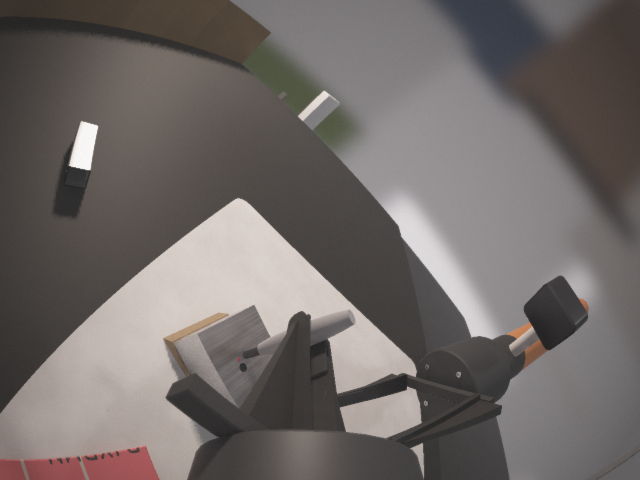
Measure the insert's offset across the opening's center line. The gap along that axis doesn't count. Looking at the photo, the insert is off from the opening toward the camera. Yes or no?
No
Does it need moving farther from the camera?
No.
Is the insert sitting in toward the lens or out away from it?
out
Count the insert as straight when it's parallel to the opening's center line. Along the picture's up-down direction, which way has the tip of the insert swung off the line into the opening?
Downward
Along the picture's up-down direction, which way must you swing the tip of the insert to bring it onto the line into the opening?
Upward
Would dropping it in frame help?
Yes
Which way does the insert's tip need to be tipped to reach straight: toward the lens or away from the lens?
Away from the lens, by 7°.
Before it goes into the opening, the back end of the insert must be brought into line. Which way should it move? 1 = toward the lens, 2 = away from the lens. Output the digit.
1
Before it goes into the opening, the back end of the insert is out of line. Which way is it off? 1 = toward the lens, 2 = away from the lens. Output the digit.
2
